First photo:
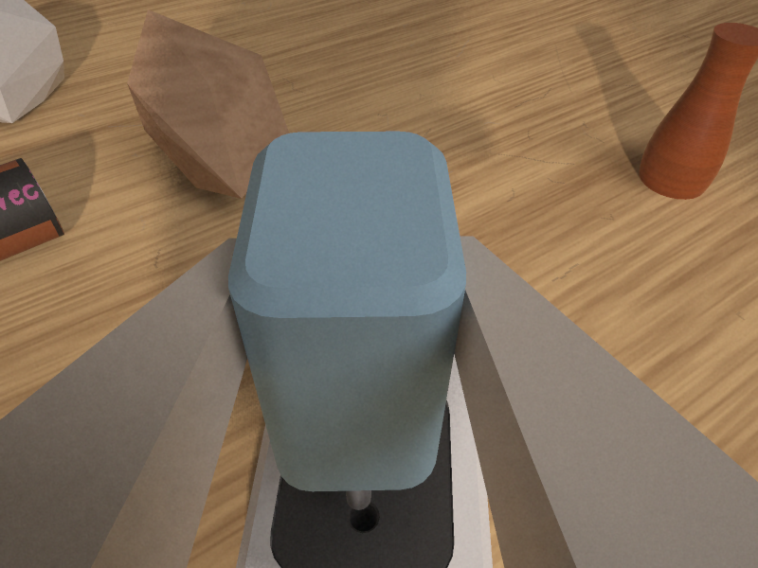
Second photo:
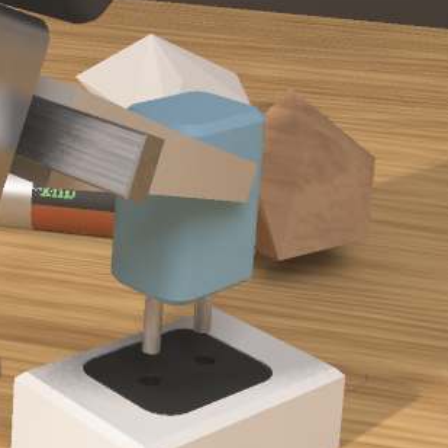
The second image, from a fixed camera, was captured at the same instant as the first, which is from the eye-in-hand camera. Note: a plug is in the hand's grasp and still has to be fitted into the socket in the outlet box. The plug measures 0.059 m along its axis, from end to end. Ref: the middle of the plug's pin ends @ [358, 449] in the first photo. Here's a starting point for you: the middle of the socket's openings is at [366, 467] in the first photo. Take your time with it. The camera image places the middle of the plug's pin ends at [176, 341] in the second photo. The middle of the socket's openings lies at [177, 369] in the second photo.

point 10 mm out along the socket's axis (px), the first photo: [366, 443]
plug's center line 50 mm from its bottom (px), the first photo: [351, 257]
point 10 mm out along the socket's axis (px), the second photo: [180, 331]
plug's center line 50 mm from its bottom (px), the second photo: [191, 145]
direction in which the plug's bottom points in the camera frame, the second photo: [-0.06, 0.98, 0.16]
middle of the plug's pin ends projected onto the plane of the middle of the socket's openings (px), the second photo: [174, 366]
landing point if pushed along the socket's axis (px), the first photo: [359, 464]

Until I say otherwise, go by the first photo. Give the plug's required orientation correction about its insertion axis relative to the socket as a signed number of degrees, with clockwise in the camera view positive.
4°

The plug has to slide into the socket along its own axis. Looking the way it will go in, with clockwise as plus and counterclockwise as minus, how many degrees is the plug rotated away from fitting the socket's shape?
-4°

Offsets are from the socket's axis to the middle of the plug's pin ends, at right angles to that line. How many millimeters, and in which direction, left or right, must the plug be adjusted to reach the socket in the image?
1.5 mm, right

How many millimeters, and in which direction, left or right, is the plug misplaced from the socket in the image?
1.5 mm, left

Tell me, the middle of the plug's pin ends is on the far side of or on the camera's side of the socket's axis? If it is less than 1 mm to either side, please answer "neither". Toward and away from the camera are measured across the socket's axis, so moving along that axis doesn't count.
neither

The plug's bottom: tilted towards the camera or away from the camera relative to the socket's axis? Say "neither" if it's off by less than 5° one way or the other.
neither

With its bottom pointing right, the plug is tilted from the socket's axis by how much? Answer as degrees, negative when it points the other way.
0

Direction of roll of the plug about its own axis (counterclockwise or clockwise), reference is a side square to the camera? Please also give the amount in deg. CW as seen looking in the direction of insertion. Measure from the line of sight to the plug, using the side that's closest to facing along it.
clockwise, 2°
